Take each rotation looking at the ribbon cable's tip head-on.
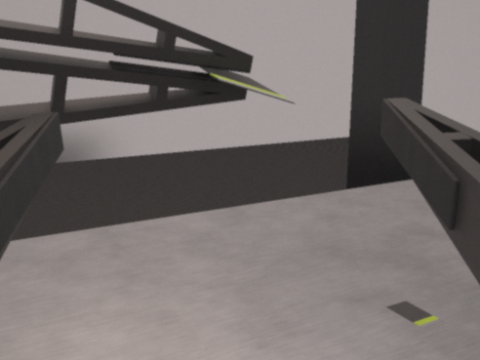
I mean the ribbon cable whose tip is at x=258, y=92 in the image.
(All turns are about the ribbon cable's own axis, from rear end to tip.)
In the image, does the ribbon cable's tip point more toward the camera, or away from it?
toward
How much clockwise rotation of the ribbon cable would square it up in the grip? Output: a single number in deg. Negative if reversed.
-10
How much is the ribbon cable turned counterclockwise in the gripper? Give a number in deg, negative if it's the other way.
-10
